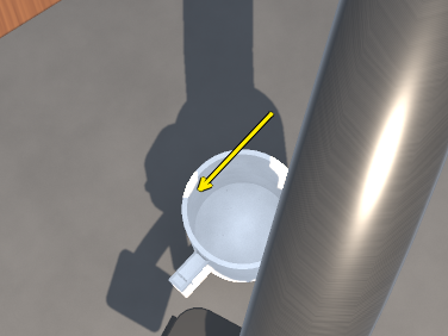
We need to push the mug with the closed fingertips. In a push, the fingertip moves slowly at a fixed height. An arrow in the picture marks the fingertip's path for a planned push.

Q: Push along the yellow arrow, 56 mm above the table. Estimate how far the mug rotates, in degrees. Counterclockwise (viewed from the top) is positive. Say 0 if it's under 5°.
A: 38
